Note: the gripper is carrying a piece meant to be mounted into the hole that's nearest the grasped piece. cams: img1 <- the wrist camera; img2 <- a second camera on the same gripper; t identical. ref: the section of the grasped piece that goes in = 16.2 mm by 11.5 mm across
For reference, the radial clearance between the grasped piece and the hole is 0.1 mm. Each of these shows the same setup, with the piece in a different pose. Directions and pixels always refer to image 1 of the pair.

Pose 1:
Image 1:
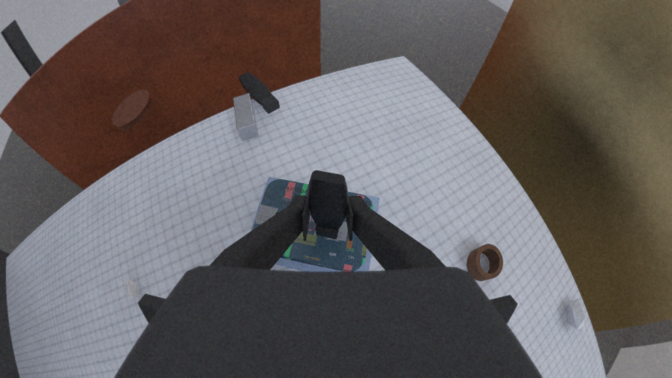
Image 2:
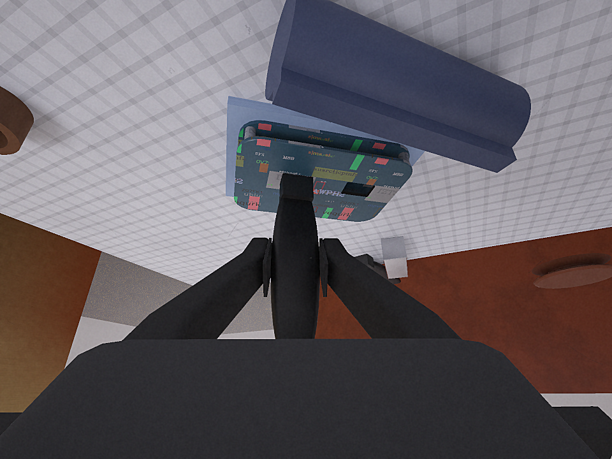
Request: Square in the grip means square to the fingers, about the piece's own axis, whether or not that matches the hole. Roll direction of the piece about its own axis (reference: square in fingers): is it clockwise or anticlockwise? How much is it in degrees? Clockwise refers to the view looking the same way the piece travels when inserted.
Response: Clockwise, 11°
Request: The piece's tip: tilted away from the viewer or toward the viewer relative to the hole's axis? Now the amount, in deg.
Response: 0°
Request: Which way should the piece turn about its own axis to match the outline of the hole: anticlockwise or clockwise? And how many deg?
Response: 0°
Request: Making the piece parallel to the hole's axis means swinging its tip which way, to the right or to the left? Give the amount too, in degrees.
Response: 0°
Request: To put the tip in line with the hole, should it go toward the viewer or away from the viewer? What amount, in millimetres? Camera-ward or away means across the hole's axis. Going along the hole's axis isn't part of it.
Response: 0.0 mm
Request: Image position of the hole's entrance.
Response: [327, 230]
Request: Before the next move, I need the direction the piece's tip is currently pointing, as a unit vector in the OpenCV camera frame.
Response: [-0.03, 0.45, 0.89]
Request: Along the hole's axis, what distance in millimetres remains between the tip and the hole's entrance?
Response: 0.2 mm

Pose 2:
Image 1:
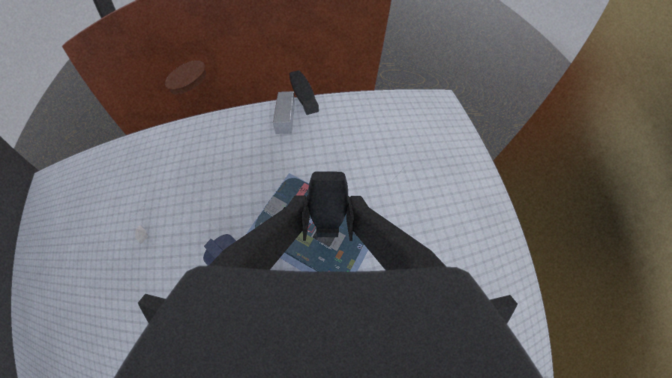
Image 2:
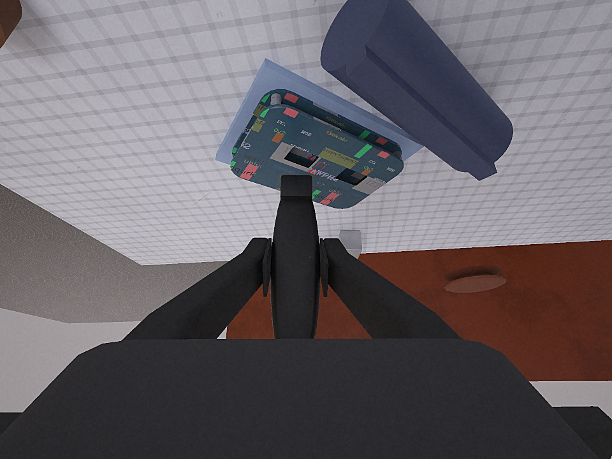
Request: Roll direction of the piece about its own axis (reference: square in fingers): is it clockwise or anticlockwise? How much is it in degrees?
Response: 0°
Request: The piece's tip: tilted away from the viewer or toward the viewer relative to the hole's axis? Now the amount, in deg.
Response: 0°
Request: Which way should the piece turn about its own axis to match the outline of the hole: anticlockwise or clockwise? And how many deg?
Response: Clockwise, 29°
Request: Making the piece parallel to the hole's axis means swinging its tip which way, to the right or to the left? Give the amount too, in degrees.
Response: 0°
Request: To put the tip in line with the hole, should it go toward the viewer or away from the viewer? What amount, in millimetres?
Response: 0.0 mm
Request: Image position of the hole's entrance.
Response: [324, 236]
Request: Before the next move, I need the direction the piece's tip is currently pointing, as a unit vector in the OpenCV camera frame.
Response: [-0.04, 0.45, 0.89]
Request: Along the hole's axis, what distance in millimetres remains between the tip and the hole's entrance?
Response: 15.9 mm

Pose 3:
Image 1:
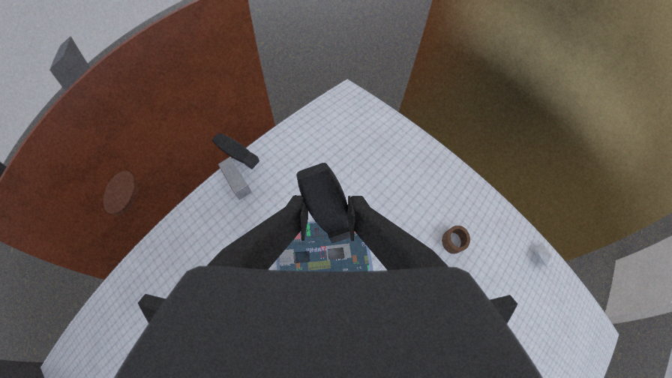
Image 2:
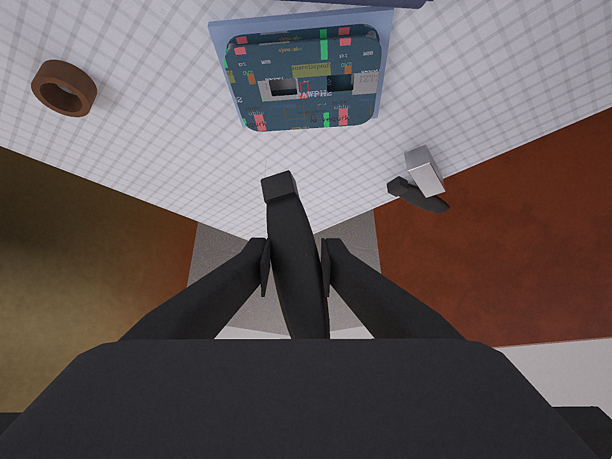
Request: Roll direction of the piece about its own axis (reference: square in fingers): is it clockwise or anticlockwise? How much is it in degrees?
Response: Anticlockwise, 16°
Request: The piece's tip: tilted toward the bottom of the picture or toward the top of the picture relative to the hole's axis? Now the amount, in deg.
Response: Down, 5°
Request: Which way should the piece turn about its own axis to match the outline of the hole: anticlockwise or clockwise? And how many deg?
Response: Clockwise, 10°
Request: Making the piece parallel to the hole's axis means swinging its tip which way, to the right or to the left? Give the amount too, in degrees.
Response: Left, 12°
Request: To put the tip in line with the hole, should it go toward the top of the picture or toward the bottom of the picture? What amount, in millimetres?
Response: Down, 1.6 mm
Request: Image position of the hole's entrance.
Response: [335, 253]
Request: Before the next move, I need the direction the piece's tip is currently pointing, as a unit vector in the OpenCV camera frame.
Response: [0.17, 0.51, 0.84]
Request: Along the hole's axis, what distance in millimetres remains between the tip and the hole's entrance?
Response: 69.3 mm

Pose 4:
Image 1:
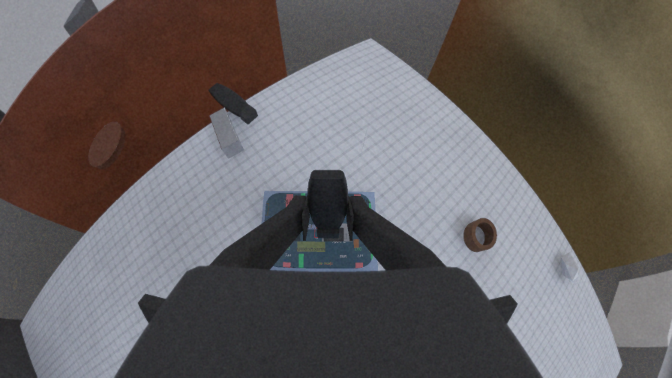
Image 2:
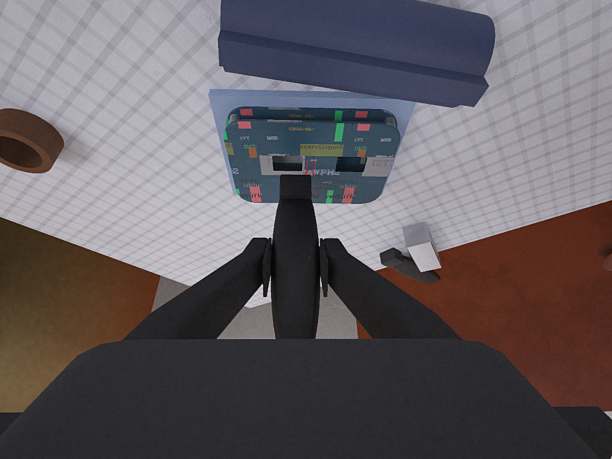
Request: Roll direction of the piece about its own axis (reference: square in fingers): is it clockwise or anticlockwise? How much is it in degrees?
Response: 0°
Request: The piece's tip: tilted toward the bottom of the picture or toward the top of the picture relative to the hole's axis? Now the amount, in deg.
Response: Down, 7°
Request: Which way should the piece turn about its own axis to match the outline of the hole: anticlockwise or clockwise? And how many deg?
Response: 0°
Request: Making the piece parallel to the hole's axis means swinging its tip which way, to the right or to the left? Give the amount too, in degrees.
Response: 0°
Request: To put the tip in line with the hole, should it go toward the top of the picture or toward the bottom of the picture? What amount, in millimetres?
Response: Down, 0.2 mm
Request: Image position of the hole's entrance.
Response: [333, 234]
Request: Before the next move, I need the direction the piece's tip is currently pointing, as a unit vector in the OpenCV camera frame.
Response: [-0.02, 0.47, 0.88]
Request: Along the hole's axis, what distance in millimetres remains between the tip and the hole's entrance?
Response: 12.2 mm
